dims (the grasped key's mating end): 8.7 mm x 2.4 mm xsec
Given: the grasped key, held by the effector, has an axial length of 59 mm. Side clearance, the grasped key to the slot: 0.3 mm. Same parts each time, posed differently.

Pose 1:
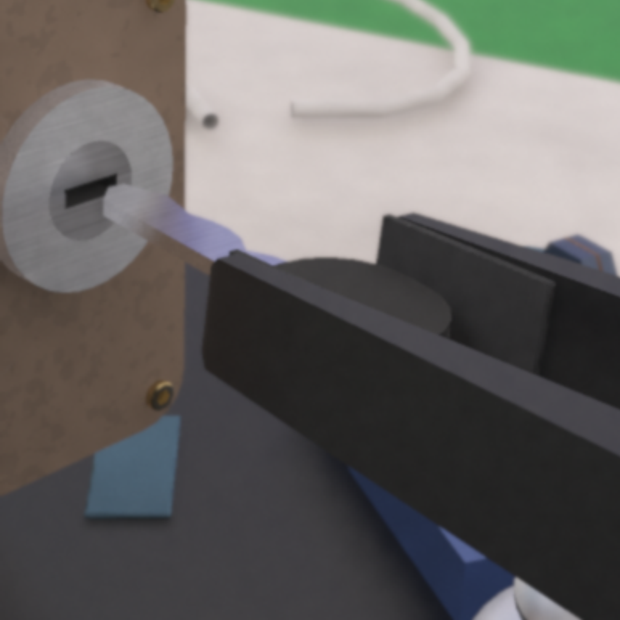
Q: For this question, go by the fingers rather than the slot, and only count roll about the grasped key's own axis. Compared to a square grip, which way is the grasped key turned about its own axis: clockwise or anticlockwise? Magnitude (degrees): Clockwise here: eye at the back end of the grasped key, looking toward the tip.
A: 5° anticlockwise

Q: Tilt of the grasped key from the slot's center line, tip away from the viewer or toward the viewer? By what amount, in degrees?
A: 2° away

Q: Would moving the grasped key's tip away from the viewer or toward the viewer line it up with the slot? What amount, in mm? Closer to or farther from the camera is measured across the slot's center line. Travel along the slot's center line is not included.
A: 2 mm toward

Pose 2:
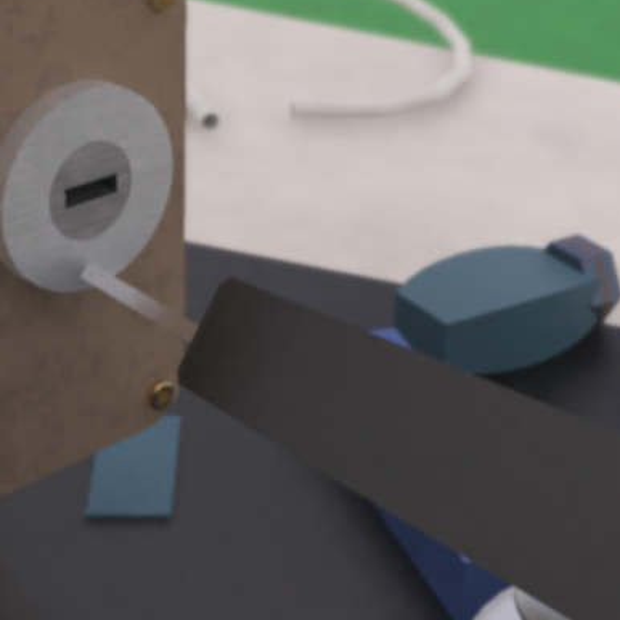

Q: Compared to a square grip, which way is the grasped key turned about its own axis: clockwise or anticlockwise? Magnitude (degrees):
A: 5° clockwise

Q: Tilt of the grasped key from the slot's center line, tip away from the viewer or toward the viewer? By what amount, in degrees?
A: 3° away

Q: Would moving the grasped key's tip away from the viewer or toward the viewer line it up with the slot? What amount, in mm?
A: 7 mm toward

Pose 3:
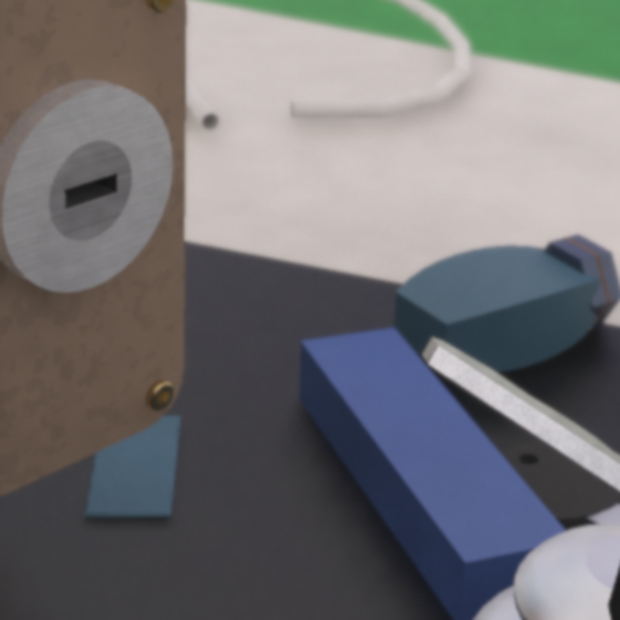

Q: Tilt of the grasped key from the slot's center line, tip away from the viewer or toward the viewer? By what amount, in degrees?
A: 5° toward

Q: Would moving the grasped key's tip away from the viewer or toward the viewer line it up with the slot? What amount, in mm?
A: 4 mm away

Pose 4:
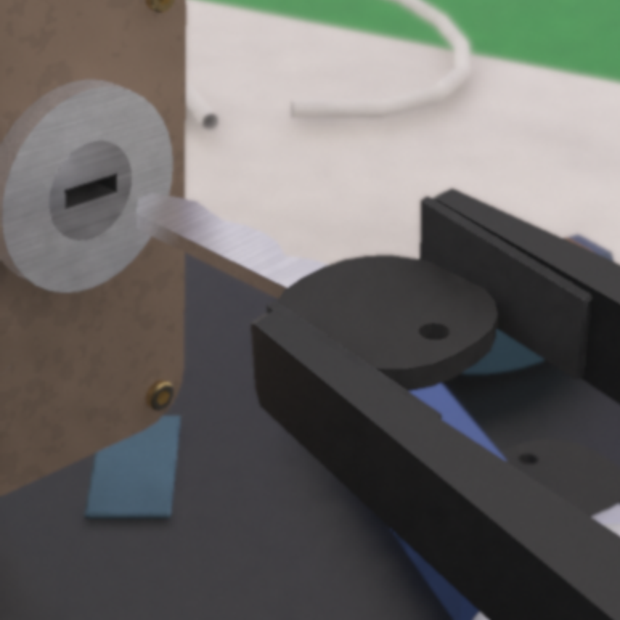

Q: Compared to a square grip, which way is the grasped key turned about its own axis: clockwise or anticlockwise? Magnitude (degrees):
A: 10° clockwise

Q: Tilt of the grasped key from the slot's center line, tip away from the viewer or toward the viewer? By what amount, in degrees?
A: 1° toward

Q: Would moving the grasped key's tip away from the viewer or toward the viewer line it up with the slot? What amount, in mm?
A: 5 mm toward

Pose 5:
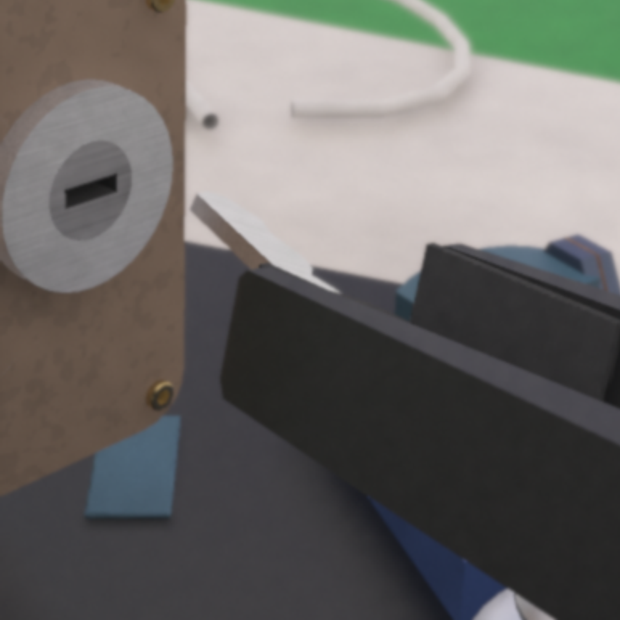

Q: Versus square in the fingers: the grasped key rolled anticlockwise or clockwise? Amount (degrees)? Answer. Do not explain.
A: 12° clockwise

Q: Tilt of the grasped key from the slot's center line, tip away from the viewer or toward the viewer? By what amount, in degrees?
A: 18° away

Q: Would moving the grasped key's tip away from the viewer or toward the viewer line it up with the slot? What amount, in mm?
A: 5 mm away

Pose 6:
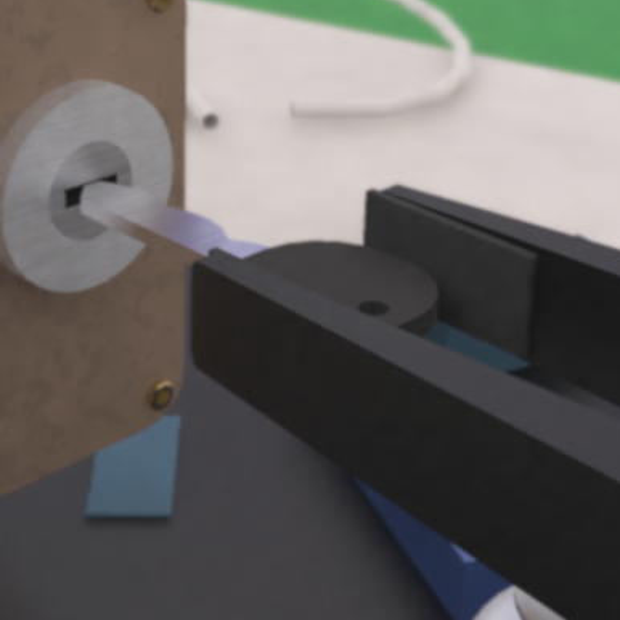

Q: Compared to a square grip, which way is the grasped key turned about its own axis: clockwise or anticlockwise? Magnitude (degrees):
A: 0°

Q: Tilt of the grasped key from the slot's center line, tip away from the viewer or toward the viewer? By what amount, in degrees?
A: 0°

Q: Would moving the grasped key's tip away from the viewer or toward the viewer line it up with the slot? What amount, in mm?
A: 0 mm

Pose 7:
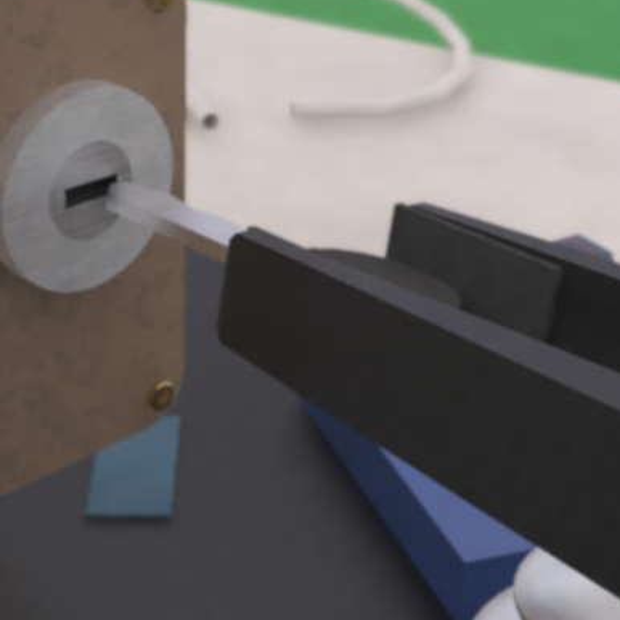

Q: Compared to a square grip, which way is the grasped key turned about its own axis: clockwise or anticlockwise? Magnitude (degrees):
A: 0°

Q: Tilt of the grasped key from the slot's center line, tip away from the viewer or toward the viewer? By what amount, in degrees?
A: 0°

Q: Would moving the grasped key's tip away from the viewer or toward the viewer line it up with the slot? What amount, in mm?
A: 4 mm toward

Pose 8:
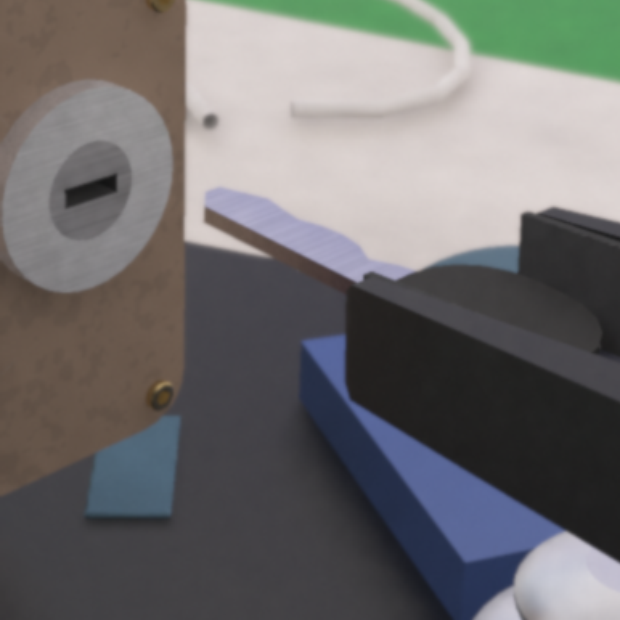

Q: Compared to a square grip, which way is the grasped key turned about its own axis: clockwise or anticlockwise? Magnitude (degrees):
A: 0°

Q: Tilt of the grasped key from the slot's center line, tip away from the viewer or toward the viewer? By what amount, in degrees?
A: 4° toward

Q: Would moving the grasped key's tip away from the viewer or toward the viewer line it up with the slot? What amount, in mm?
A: 4 mm away
